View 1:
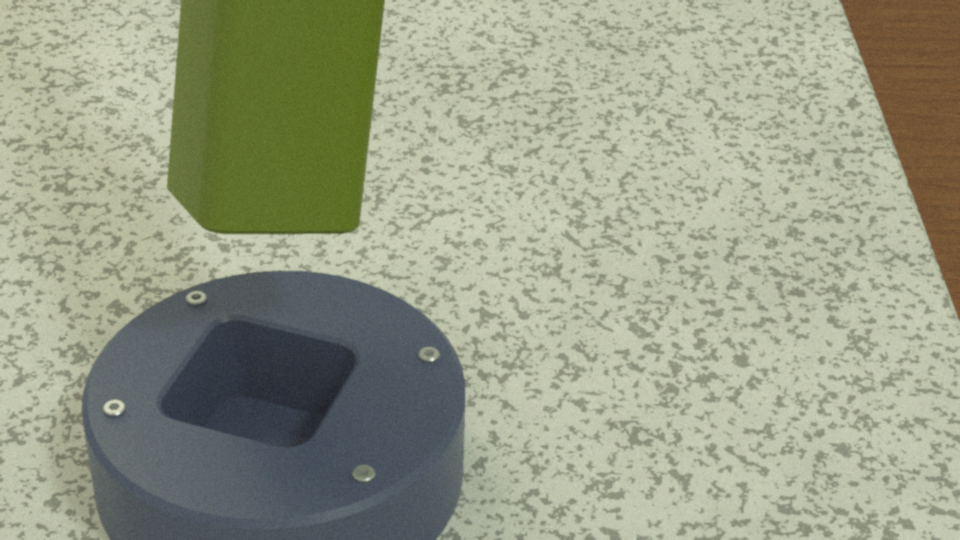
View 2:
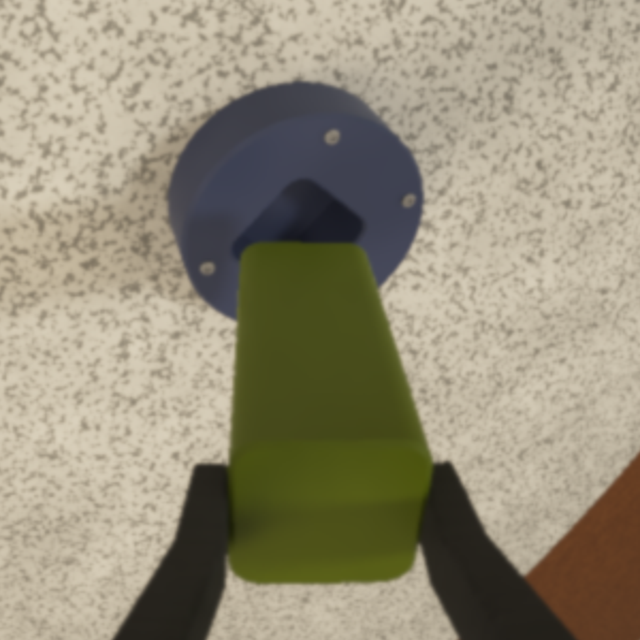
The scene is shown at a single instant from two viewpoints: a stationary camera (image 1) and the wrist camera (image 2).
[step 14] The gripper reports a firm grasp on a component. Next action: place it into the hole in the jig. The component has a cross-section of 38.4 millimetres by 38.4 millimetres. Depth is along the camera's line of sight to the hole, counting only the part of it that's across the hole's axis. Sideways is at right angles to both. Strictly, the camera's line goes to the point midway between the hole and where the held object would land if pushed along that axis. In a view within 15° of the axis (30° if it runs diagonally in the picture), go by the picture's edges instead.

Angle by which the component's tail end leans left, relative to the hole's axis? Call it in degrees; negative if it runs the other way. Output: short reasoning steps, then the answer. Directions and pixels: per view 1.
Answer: Tip at [261, 210]
30 mm back along its center line: [273, 85]
If it were straight, that would be at [254, 101]
The difference has a component of 20.2 px right
At about 4.46 px/mm, that's 20.2 / 4.46 = 4.5 mm
Its tail end leans asin(4.5 / 30) = 9° that way, so its tip points left
So: -9
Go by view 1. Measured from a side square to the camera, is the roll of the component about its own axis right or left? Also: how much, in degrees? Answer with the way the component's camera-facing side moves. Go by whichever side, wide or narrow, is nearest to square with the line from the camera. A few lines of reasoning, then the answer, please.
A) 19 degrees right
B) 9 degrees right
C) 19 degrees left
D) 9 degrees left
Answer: Across its tip, its midline runs from [186, 210] to [333, 210]
Square to the camera, that would run from [183, 202] to [338, 218]
So it's rolled about 19° right
So: A
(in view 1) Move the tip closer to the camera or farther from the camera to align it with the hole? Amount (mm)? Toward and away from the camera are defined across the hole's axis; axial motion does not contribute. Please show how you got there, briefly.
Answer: View 1: tip at [261, 210], hole at [260, 378]
View 2: tip at [302, 299], hole at [300, 240]
Let g be the gap along the axis, d the offset away from view 1's camera, and s the offset to the right in view 1
s ≈ 3.0 mm
In view 1 it looks 39.0 mm out along the axis: 0.75 g + 0.66 d = 39.0
In view 2 it looks 16.3 mm out along the axis: 0.64 g - 0.52 d - 0.56 s = 16.3
Solving: g = 39.6 mm, d = 14.1 mm
So: Closer, 14.1 mm
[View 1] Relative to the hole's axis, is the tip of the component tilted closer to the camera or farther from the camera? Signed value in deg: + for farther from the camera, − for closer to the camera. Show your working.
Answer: If it were straight, the component would be seen about 54° from end-on
It's seen about 74° from end-on
Its tail end leans 74 - 54 = 20° farther from the camera, so its tip points closer to the camera
So: -20
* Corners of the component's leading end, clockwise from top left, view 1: [166, 188], [309, 189], [360, 233], [208, 234]
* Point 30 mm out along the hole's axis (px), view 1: [253, 280]
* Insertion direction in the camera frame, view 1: [-0.03, 0.79, 0.62]
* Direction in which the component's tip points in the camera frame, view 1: [-0.13, 0.94, 0.30]
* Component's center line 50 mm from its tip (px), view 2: [312, 386]
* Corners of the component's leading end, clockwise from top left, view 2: [244, 244], [364, 245], [357, 350], [243, 349]
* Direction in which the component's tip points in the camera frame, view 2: [0.01, -0.31, 0.95]
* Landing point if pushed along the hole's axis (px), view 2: [266, 229]
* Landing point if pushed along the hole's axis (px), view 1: [269, 339]
